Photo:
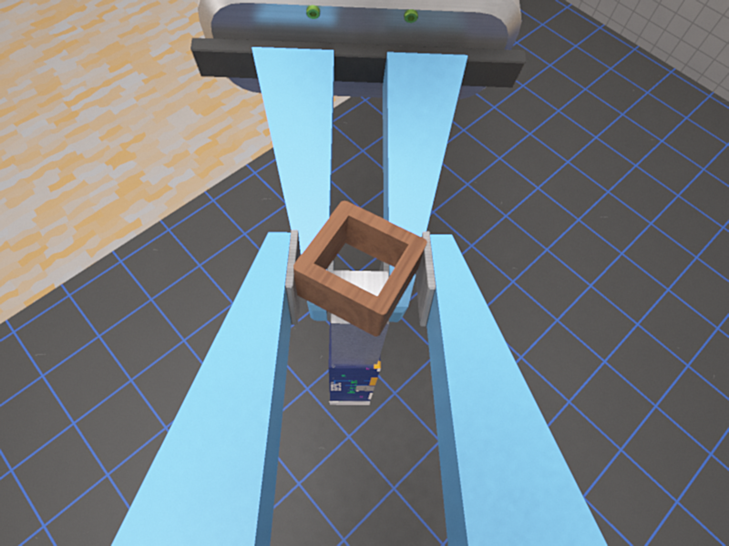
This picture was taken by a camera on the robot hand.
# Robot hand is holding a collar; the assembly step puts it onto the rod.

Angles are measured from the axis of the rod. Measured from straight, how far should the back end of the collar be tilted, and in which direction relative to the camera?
7.0°, toward the camera
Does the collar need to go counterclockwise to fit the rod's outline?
Yes
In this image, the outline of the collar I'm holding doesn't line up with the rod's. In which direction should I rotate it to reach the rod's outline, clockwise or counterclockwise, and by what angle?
Counterclockwise, 28.7°.
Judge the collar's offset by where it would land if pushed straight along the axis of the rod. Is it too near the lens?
No
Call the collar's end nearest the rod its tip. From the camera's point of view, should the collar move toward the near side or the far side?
Toward the near side.
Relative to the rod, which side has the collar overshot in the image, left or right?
Left
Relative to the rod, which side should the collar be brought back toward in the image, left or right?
Right
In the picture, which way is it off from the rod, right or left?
left
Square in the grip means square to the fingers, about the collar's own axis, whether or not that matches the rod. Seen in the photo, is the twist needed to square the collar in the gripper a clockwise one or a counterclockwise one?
It's a counterclockwise twist.
